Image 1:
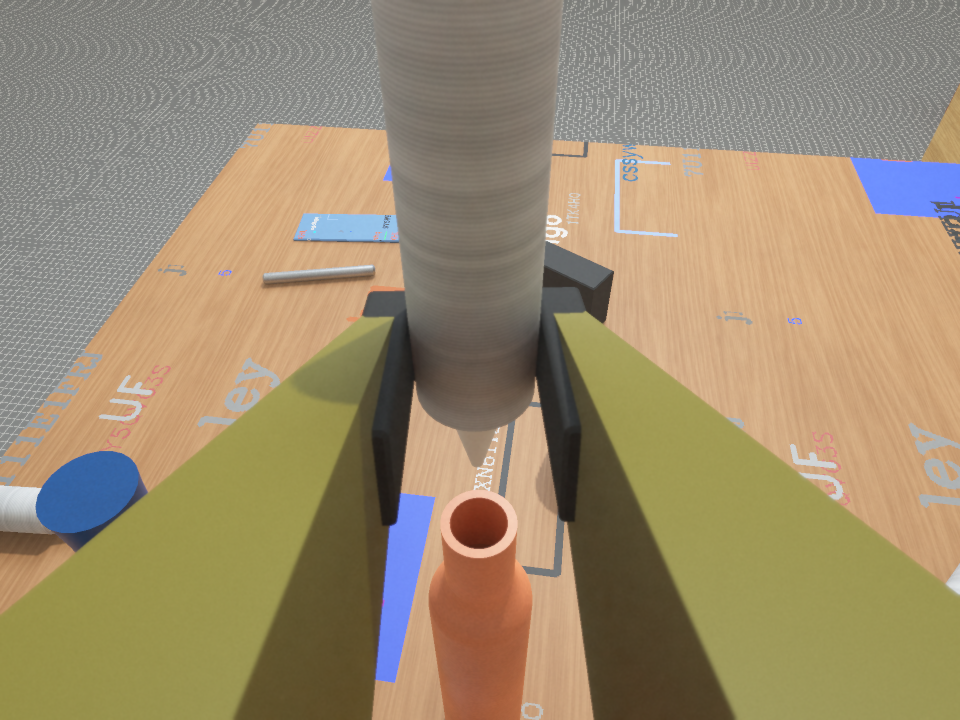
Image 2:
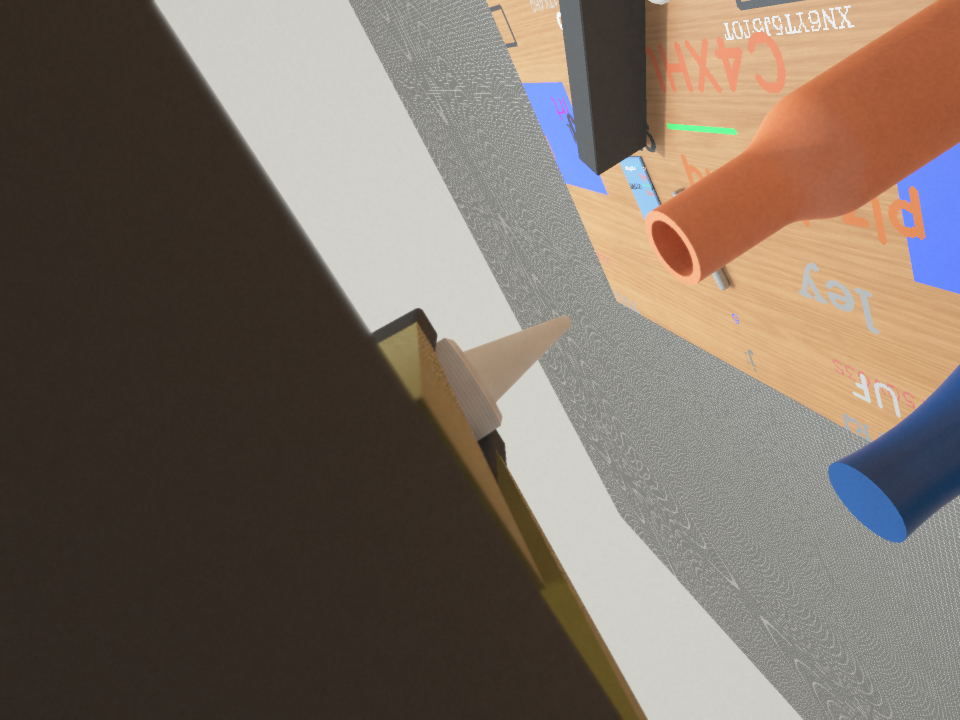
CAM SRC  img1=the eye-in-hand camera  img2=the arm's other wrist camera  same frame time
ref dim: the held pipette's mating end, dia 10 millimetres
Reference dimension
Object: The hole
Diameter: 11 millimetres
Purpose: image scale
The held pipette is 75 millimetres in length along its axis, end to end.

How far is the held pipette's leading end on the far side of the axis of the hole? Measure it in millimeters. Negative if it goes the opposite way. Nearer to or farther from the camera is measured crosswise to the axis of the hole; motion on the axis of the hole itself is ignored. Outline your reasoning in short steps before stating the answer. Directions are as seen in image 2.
Image 2: leading end at x=568, y=319, hole at x=671, y=248
Image 1: leading end at x=477, y=462, hole at x=478, y=522
Let g be the gap along the axis, d the offset away from image 2's camera, and s the offset downward in image 2
s ≈ 0.7 mm
In image 2 it looks 19.4 mm out along the axis: 0.92 g + 0.39 d = 19.4
In image 1 it looks 9.5 mm out along the axis: 0.51 g + 0.81 d - 0.29 s = 9.5
Solving: g = 21.8 mm, d = -1.8 mm
So: -1.8
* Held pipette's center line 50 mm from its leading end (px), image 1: x=471, y=194
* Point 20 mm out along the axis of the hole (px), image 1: x=477, y=459
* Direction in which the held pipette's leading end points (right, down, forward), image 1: [0.01, 0.69, 0.72]
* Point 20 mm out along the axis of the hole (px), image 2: x=573, y=311
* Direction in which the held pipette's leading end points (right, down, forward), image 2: [0.84, -0.54, 0.08]
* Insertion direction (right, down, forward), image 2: [0.84, -0.54, 0.08]
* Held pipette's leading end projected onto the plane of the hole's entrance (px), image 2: x=677, y=249
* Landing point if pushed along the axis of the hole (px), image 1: x=478, y=531
